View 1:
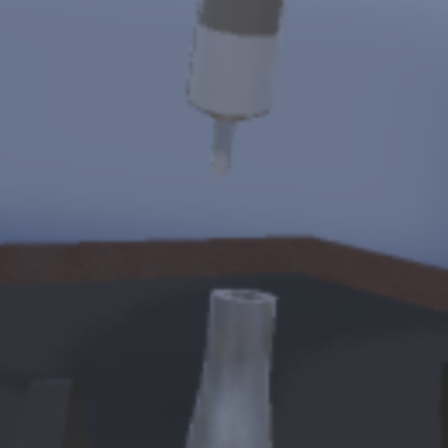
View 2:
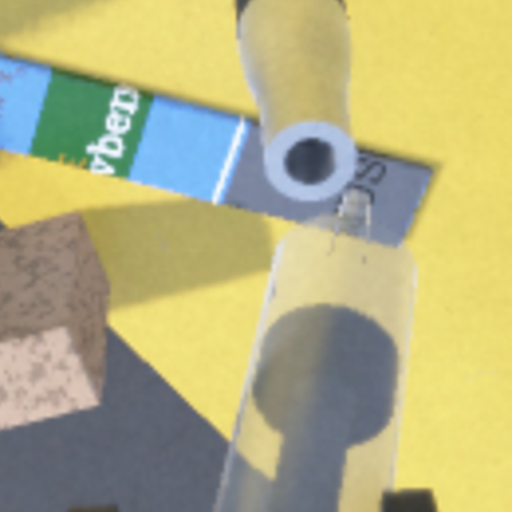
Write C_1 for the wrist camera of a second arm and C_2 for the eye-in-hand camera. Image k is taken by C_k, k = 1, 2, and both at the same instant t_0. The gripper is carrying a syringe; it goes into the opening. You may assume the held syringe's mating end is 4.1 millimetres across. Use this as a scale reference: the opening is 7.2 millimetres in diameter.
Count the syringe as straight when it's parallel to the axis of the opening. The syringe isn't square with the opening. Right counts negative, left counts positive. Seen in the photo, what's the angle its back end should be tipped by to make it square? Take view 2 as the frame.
-11.5°

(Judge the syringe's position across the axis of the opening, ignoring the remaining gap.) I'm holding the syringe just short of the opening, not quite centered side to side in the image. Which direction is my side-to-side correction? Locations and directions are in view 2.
Leftward.

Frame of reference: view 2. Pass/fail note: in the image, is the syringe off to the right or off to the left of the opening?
Off to the right

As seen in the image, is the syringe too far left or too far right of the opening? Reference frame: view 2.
Too far right

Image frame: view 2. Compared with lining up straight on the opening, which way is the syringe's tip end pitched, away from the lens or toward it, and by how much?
Toward the lens, 1.7°

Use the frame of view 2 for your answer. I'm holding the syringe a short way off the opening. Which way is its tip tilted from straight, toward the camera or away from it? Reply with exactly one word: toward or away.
toward

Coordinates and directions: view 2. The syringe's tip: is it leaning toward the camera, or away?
toward

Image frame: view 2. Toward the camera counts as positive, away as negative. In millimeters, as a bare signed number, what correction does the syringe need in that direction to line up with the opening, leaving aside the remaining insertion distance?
-7
